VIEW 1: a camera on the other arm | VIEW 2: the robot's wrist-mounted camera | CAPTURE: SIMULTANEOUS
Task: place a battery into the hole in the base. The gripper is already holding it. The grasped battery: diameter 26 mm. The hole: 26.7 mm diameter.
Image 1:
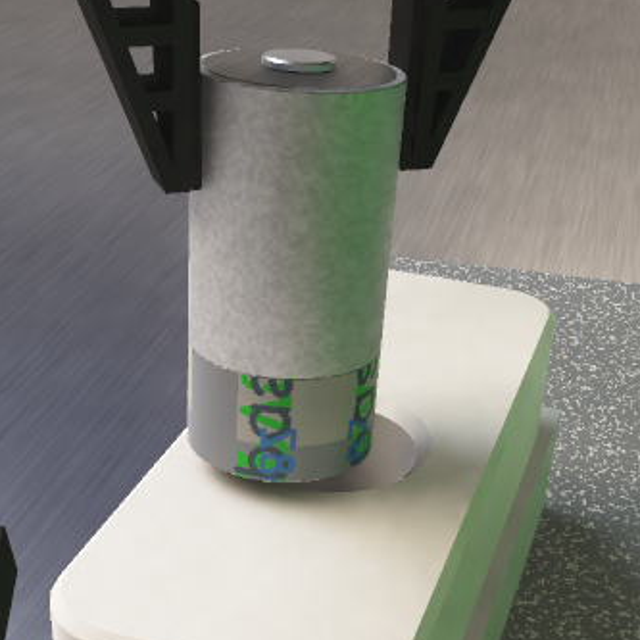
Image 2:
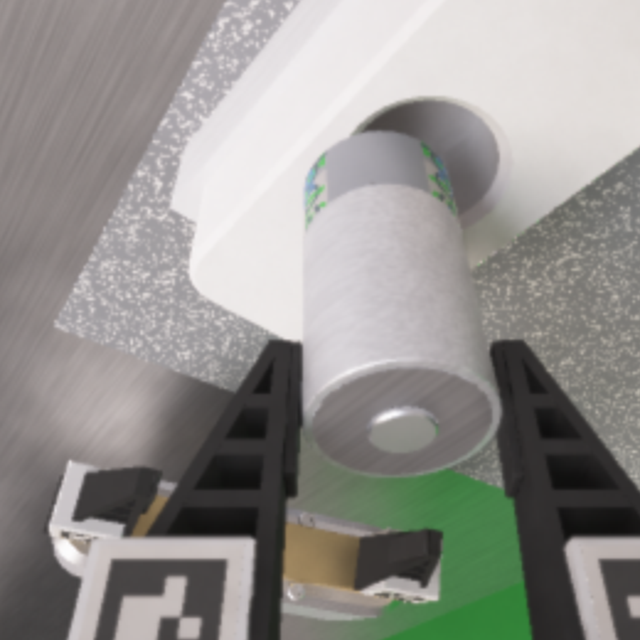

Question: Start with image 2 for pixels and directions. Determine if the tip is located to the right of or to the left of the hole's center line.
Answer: Left
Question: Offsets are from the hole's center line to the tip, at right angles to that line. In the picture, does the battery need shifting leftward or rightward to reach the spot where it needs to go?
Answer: It needs shifting rightward.
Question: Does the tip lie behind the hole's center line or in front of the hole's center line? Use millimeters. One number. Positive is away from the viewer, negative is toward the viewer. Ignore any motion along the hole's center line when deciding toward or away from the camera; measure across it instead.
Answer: 1.8
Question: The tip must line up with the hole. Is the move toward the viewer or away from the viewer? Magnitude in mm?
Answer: Toward, 1.8 mm
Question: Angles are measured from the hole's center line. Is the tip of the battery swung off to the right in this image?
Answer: No.
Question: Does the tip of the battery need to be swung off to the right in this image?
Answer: Yes.
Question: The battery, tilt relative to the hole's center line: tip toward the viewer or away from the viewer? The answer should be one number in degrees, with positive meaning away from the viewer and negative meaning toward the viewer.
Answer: 2
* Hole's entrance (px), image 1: (326, 435)
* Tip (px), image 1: (279, 439)
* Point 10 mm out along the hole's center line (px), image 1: (329, 374)
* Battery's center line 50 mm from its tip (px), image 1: (299, 66)
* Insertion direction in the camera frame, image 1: [-0.04, 0.82, 0.57]
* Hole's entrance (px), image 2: (424, 174)
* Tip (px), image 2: (376, 195)
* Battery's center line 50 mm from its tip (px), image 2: (402, 426)
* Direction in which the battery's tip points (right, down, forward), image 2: [-0.04, -0.74, 0.67]
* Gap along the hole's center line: 2.3 mm
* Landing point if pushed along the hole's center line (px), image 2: (375, 187)
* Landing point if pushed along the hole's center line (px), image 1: (279, 453)
